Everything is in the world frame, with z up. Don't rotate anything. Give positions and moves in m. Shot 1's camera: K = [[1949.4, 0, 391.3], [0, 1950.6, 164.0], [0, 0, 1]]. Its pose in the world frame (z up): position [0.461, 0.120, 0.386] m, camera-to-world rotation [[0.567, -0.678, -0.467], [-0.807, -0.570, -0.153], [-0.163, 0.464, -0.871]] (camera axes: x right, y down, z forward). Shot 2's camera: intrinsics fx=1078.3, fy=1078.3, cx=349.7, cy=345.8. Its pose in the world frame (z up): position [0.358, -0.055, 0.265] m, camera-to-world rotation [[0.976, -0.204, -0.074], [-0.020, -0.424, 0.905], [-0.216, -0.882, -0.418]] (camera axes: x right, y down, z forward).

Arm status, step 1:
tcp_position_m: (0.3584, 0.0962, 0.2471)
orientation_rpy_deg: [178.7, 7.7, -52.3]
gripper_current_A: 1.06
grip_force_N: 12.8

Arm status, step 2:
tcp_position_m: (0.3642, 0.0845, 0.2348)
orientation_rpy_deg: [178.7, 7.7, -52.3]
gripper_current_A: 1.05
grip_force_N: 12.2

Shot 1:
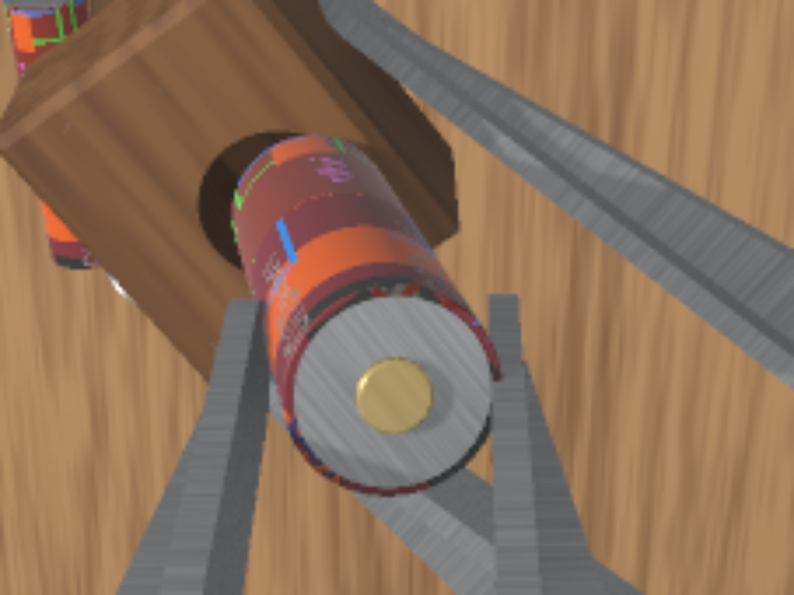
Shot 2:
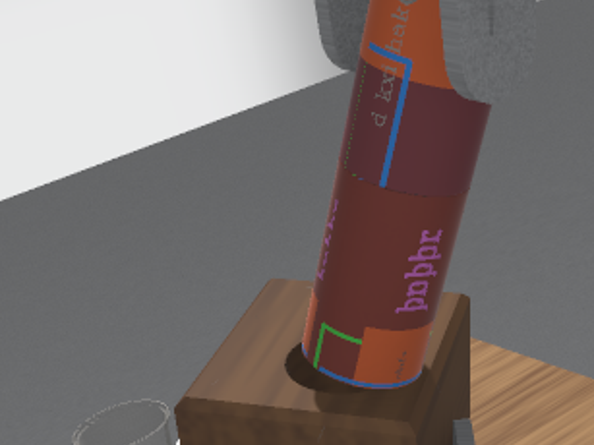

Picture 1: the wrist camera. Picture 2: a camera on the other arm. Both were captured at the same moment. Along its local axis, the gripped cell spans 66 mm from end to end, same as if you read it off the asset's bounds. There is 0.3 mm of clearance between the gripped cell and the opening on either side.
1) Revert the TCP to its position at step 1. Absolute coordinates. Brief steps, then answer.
Now at (0.3642, 0.0845, 0.2348)
Move by (-0.0058, 0.0117, 0.0123)
x: 0.3642 - 0.0058 = 0.3584
y: 0.0845 + 0.0117 = 0.0962
z: 0.2348 + 0.0123 = 0.2471
=> (0.3584, 0.0962, 0.2471)
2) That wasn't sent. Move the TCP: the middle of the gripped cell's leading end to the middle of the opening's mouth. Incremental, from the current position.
(-0.0026, 0.0032, -0.0015)
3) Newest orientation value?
[178.7, 7.7, -52.3]
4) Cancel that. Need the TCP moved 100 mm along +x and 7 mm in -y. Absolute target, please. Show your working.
Now at (0.3642, 0.0845, 0.2348)
Move by (0.1000, -0.0070, 0.0000)
x: 0.3642 + 0.1000 = 0.4642
y: 0.0845 - 0.0070 = 0.0775
z: 0.2348 + 0.0000 = 0.2348
=> (0.4642, 0.0775, 0.2348)
